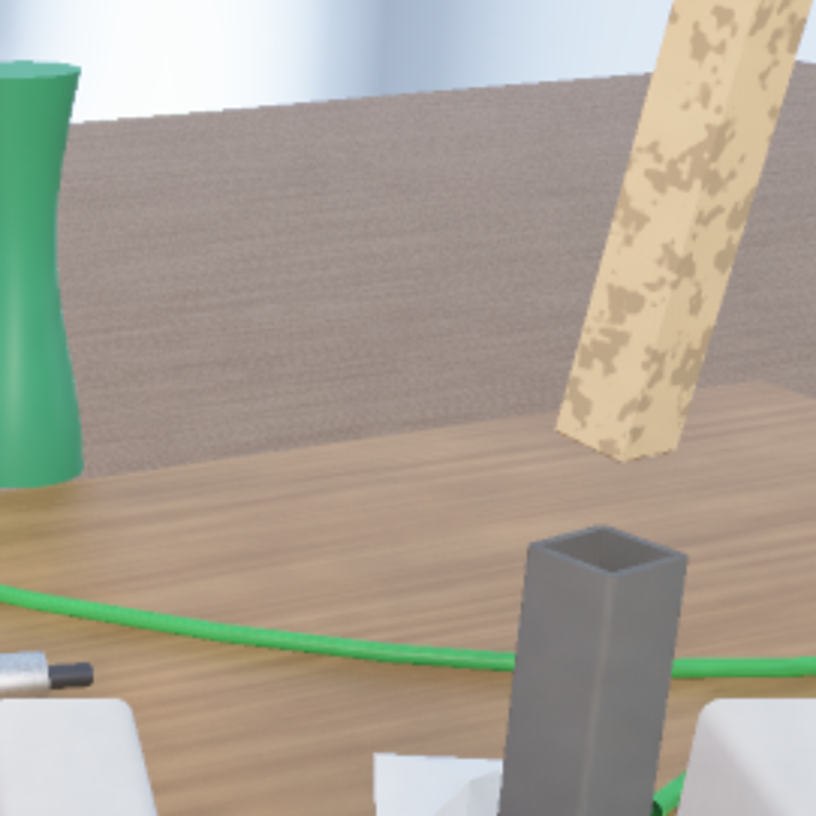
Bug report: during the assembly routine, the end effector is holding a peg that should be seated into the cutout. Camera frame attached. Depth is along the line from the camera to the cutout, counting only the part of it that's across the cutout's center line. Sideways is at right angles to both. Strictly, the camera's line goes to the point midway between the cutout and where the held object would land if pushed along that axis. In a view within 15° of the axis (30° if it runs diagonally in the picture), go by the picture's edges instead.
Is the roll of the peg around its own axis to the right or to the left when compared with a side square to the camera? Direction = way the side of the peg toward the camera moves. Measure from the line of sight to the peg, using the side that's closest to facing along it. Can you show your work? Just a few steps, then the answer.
Across its tip, its midline runs from (585, 429) to (644, 457)
Square to the camera, that would run from (576, 434) to (652, 452)
So it's rolled about 34° to the left
So: left
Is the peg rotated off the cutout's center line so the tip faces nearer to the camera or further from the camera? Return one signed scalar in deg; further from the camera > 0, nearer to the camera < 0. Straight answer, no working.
+3
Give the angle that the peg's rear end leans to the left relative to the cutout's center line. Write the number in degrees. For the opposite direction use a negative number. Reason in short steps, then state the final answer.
Tip at (614, 443)
30 mm back along its center line: (684, 201)
If it were straight, that would be at (646, 193)
The difference has a component of 38.8 px to the right
At about 9.35 px/mm, that's 38.8 / 9.35 = 4.1 mm
Its rear end leans asin(4.1 / 30) = 8° that way, so its tip points to the left
So: -8
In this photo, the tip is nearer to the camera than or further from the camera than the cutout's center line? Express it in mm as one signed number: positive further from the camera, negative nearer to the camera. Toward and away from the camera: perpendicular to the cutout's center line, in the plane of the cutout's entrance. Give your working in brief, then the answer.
Tip at (614, 443), cutout at (607, 550)
Gap along the axis ≈ 12.7 mm
Pushed straight in, it lands at (601, 542)
Its miss has a component of 7.5 px further from the camera
Scale that way ≈ 2.75 px/mm
Offset = 7.5 / 2.75 = 2.7 mm
So: +2.7
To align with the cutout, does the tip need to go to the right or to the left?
right
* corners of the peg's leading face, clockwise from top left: (560, 434), (609, 424), (668, 452), (619, 463)
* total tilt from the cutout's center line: 9 degrees
